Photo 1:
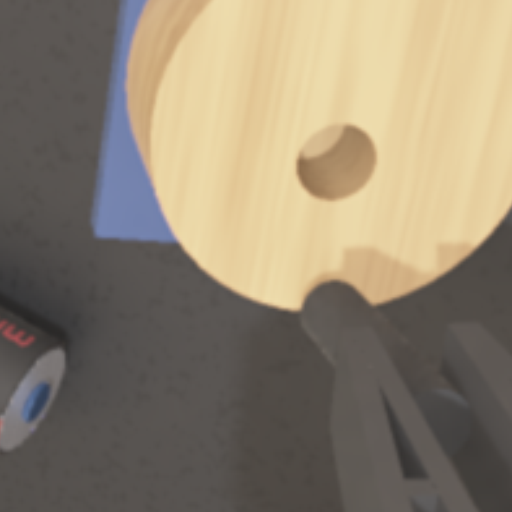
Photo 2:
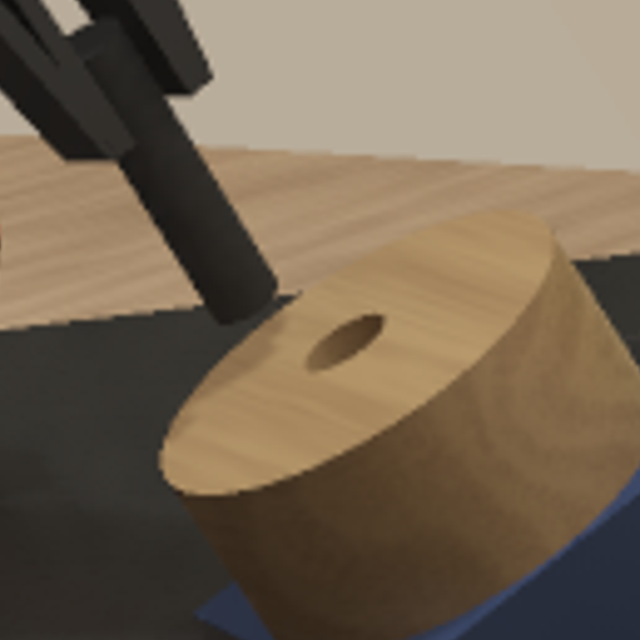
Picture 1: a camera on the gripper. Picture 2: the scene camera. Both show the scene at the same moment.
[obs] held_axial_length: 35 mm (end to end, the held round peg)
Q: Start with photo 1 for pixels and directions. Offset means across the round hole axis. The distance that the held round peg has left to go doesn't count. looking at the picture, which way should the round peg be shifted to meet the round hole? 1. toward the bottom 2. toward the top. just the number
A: 2
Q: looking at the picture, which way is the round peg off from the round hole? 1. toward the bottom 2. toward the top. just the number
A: 1
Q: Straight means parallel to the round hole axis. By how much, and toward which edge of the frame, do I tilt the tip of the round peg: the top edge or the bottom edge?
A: 7.6° toward the top edge
